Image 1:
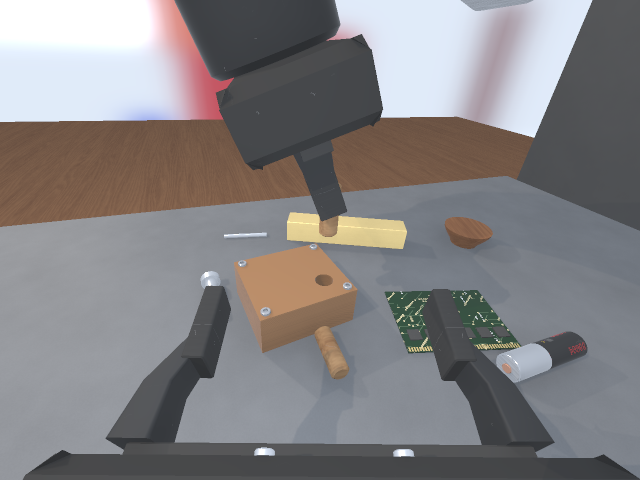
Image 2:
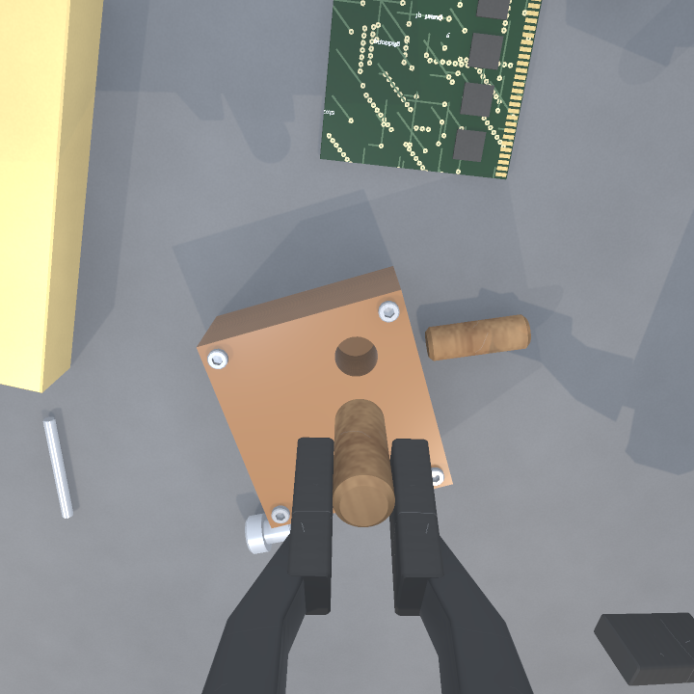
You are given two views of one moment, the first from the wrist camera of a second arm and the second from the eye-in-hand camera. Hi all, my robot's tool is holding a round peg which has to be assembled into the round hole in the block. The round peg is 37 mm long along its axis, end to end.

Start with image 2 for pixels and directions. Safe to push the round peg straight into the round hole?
Yes. It's lined up and straight, so slide it straight in.
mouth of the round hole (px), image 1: [324, 280]
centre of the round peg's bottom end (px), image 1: [327, 233]
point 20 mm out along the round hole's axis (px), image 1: [325, 258]
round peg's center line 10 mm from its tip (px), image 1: [328, 220]
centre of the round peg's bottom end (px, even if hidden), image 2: [359, 418]
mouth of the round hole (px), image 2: [356, 356]
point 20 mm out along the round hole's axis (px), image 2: [357, 382]
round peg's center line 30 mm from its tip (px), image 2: [362, 486]
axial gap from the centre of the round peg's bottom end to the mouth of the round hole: 41.4 mm
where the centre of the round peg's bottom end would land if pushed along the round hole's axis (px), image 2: [356, 357]
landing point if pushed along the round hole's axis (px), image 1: [323, 280]
